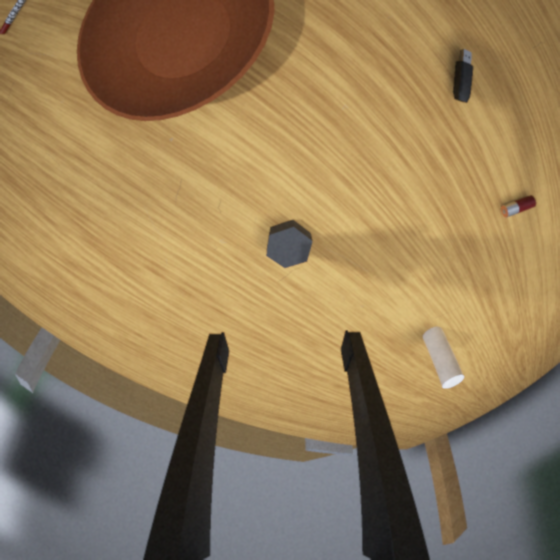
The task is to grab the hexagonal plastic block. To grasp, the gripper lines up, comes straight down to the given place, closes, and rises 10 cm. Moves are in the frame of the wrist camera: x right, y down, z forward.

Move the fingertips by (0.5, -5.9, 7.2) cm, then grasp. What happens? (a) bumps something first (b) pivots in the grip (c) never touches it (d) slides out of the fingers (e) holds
c

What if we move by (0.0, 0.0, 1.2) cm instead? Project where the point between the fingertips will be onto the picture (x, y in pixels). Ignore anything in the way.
(284, 336)

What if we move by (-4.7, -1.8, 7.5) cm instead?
(227, 298)
